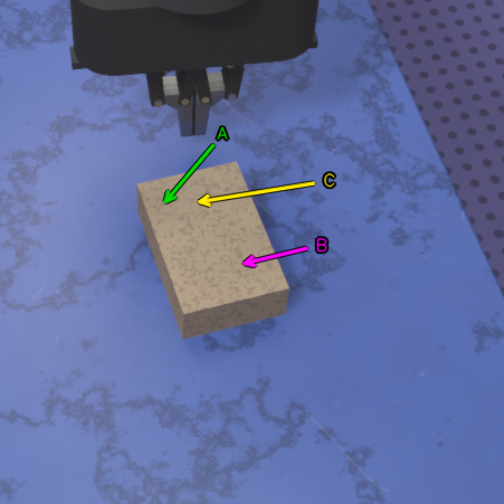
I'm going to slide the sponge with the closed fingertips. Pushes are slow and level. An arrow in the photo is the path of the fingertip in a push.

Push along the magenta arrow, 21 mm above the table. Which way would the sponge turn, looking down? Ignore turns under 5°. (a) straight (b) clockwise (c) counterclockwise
b
